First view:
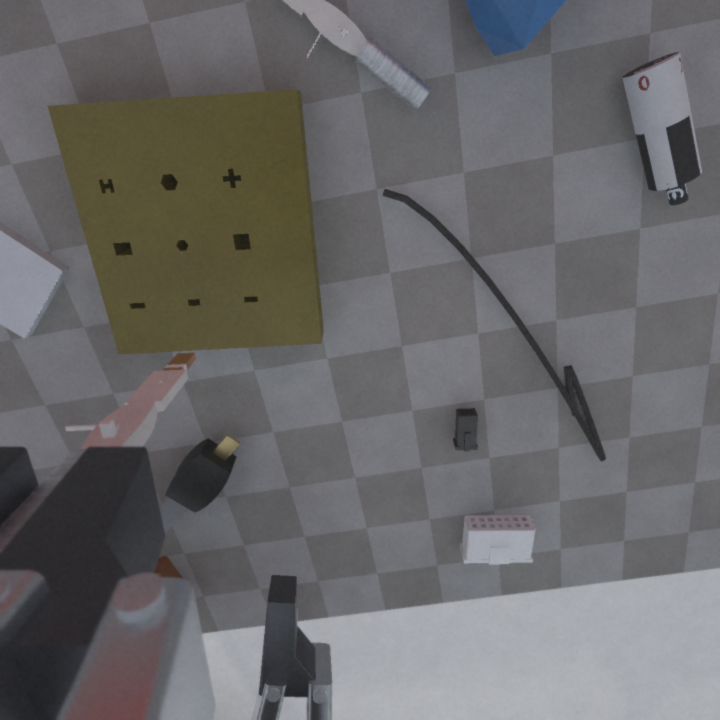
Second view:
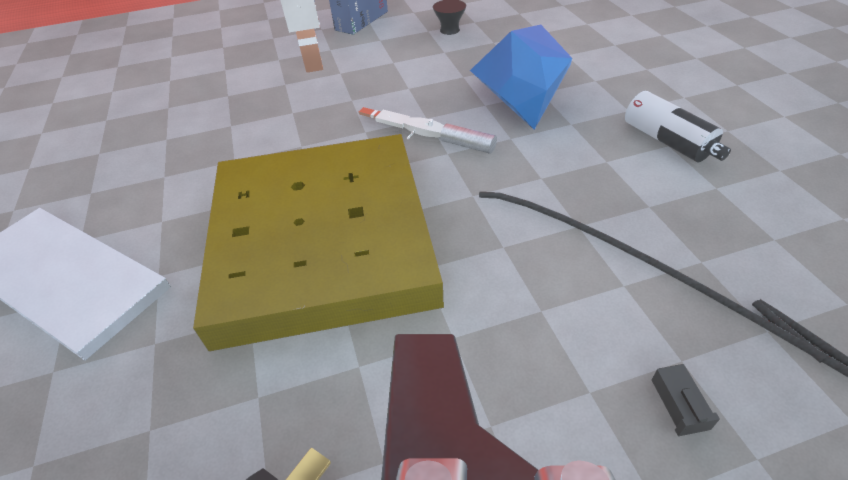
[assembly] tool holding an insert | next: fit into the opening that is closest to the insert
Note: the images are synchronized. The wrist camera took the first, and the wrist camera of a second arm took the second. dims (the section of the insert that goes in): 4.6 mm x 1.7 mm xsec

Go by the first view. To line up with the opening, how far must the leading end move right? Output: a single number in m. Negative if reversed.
0.003

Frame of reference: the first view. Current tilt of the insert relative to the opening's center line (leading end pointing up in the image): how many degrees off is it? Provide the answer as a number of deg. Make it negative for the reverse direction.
-1

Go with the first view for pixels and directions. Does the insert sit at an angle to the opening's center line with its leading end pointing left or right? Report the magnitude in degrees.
right, 2°

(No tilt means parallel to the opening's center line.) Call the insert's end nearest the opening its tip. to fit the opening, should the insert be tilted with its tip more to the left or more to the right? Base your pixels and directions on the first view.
left

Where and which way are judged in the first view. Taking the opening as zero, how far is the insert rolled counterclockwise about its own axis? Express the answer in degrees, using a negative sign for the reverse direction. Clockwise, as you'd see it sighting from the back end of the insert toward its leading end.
0

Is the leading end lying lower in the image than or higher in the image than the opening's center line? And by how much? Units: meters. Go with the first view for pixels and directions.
higher, 0.007 m

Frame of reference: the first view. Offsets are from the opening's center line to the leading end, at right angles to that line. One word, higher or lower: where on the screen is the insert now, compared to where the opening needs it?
higher
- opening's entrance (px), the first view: (250, 299)
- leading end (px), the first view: (187, 355)
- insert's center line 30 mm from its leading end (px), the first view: (137, 415)
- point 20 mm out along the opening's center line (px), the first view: (239, 318)
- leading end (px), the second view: (314, 70)
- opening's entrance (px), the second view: (361, 253)
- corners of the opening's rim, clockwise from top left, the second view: (354, 252), (368, 249), (369, 254), (355, 256)
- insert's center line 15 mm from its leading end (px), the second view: (300, 12)
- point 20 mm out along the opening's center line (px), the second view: (353, 211)
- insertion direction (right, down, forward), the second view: [0.05, 0.69, 0.73]
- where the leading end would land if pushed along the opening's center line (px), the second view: (352, 240)
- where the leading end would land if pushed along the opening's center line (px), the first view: (241, 281)

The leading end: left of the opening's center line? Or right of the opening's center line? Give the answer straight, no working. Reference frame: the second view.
left

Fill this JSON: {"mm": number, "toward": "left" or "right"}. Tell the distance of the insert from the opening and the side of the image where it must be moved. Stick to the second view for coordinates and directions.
{"mm": 2, "toward": "right"}
